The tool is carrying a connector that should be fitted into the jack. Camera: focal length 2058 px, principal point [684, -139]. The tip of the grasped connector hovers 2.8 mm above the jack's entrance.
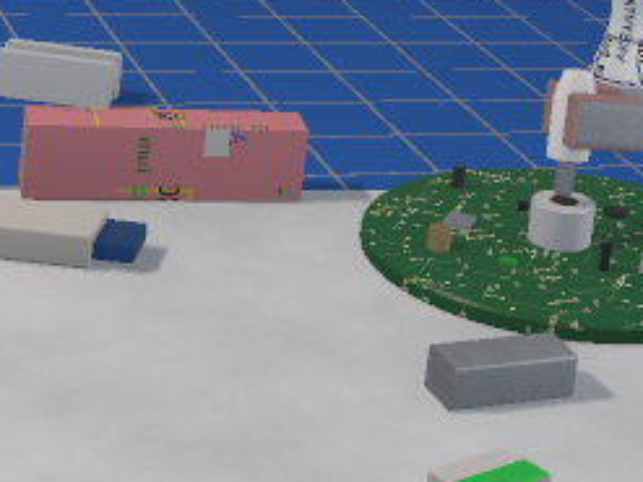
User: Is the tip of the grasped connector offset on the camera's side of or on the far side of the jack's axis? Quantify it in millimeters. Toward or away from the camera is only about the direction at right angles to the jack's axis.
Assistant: Can't tell exactly from this view: somewhere between 10.0 mm to the camera's side and 0.0 mm. A closer look or another angle would help.
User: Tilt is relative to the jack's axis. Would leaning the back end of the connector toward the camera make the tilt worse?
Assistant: No
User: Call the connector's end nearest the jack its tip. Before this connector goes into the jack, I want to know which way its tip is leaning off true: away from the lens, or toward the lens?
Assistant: Toward the lens
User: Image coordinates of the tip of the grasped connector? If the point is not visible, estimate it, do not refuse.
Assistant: [562, 194]
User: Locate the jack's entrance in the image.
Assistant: [564, 200]
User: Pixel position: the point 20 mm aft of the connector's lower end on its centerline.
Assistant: [571, 126]
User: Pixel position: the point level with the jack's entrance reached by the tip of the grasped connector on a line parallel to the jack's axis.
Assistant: [561, 204]
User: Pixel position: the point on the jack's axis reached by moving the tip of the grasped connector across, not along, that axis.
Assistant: [565, 191]
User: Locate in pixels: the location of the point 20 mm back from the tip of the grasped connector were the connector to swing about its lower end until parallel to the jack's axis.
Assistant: [571, 129]
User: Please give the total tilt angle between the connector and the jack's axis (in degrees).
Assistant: 8
